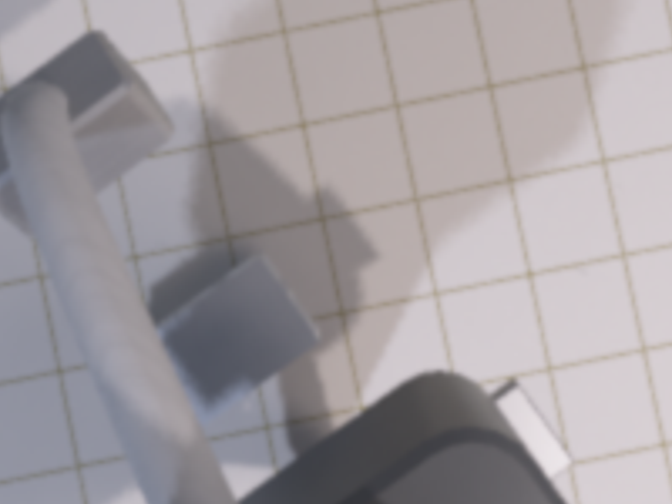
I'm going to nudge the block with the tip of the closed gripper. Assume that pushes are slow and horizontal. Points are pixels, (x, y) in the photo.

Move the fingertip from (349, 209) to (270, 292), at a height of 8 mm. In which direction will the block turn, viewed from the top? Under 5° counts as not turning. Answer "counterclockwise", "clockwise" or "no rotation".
no rotation
